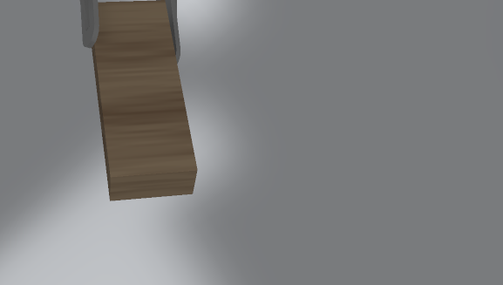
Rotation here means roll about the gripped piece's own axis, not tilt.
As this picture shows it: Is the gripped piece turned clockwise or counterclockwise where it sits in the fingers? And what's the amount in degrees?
24° counterclockwise

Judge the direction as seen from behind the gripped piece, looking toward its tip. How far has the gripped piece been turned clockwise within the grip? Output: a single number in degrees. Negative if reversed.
24

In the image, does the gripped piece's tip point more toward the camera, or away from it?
toward
